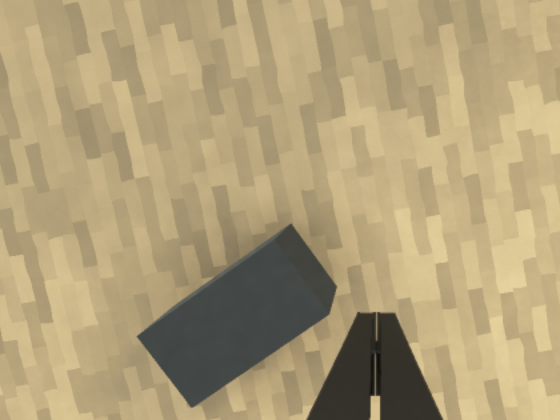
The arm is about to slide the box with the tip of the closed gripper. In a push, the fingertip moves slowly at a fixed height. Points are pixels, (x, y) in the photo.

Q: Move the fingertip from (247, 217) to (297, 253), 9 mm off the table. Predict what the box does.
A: It slides, and turns clockwise by about 25° (seen from above).
